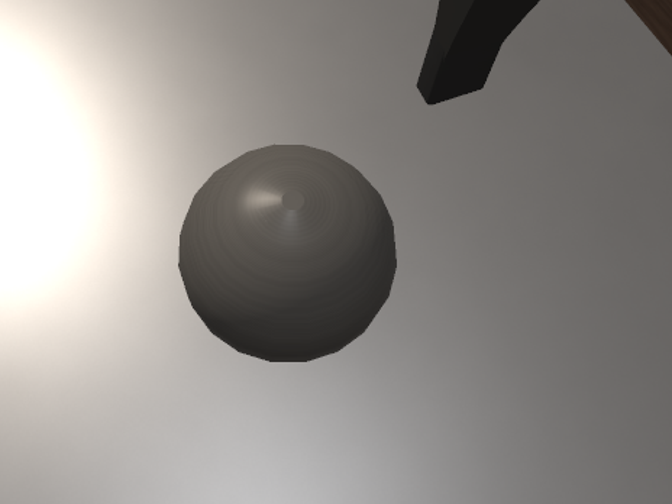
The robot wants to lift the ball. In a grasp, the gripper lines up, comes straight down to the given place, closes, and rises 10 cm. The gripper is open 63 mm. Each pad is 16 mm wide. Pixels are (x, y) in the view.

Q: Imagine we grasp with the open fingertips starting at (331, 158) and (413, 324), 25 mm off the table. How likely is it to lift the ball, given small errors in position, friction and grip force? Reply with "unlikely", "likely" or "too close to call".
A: too close to call
